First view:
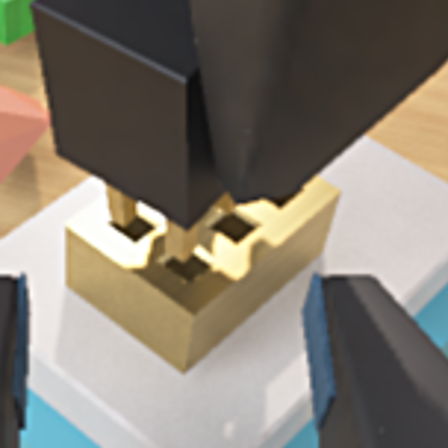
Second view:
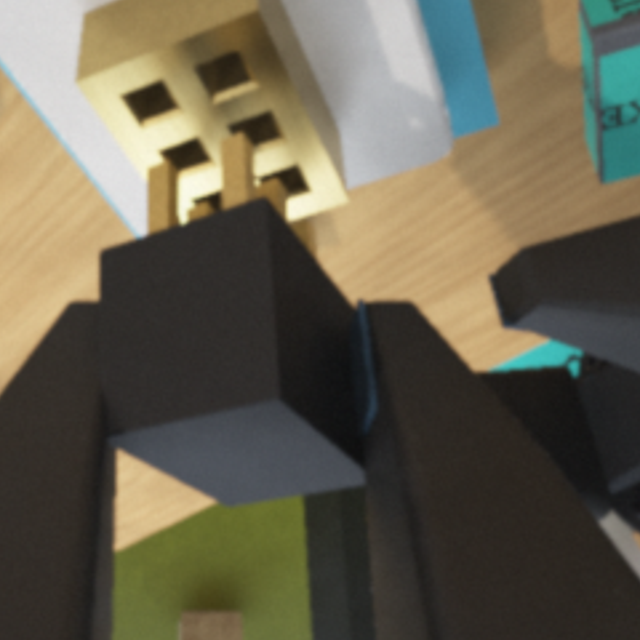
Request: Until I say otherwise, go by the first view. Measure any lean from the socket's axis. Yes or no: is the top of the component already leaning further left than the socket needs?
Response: yes
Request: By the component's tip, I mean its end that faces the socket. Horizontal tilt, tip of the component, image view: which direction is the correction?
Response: Left
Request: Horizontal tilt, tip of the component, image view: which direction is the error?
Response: Right
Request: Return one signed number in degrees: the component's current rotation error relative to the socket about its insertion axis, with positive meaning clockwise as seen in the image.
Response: -3
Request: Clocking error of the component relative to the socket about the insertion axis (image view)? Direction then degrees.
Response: CCW 3 deg
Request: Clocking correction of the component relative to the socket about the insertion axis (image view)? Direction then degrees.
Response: CW 3 deg
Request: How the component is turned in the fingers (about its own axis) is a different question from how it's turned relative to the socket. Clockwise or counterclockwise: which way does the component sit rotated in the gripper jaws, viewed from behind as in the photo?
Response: Counterclockwise
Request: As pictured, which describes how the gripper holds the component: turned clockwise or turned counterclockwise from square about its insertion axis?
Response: It's held turned counterclockwise from square.
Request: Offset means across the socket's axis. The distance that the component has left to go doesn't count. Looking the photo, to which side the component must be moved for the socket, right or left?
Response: Right
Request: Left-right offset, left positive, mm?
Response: 2.0 mm
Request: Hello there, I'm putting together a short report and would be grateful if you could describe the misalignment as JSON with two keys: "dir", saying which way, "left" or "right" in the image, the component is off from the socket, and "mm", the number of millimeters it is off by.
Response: {"dir": "left", "mm": 2.0}
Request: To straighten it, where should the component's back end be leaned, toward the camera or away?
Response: It should be leaned away from the camera.
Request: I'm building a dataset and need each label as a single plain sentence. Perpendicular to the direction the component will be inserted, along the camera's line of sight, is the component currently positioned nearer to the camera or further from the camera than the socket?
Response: It is positioned nearer to the camera.
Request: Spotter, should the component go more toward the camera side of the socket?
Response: No
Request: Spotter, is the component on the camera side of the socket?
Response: Yes
